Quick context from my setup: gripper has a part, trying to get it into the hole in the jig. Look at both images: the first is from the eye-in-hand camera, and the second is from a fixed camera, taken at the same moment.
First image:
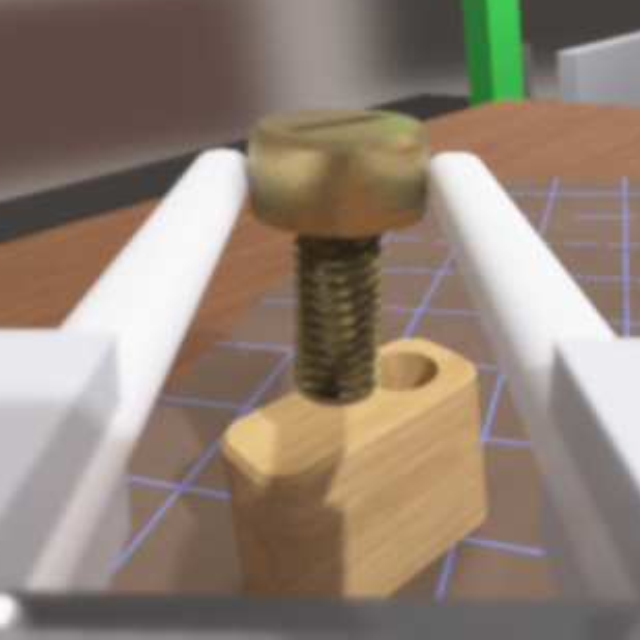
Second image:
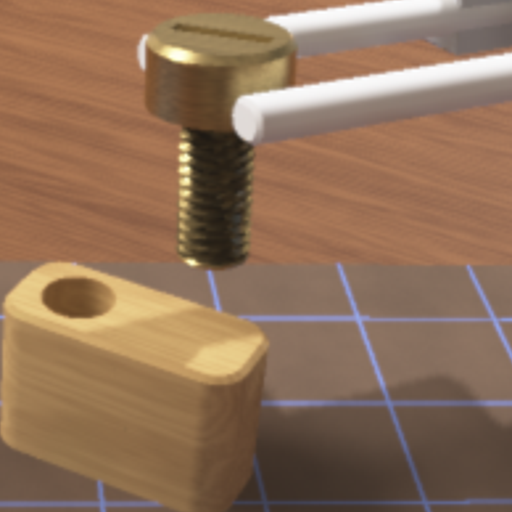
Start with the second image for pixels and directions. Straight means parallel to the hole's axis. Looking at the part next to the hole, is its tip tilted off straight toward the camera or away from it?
Its tip is tilted off toward the camera.

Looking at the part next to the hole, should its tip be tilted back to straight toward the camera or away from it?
Its tip should be tilted back away from the camera.

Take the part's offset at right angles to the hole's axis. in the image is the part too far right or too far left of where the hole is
too far right

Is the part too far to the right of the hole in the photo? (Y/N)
Y

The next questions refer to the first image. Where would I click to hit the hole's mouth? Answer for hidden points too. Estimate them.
(401, 370)

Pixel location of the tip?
(336, 384)

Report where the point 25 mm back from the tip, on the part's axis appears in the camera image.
(337, 281)

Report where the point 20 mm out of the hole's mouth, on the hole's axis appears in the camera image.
(394, 303)

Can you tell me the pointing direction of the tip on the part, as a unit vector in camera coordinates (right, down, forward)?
[-0.01, 0.98, 0.22]

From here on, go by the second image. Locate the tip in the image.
(212, 255)

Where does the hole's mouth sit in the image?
(78, 297)

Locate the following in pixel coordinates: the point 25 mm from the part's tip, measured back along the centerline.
(216, 167)

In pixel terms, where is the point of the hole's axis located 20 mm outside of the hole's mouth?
(82, 233)

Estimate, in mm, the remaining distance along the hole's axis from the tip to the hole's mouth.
16 mm

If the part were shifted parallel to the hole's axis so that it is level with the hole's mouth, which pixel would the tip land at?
(207, 306)

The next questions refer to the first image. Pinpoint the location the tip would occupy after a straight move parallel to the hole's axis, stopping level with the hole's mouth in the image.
(344, 446)
